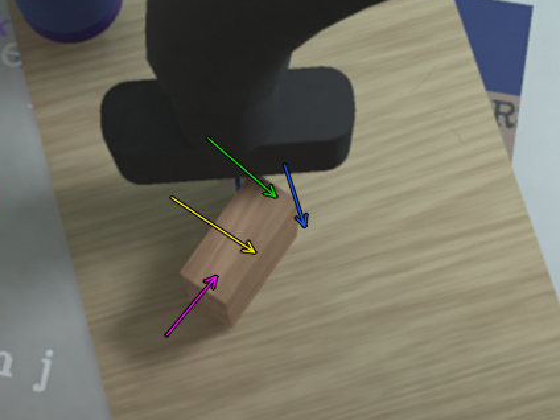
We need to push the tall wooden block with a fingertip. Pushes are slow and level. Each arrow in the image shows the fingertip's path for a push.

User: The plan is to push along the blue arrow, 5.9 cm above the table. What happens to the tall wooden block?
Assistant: It slides, and turns clockwise by about 25° (seen from above).
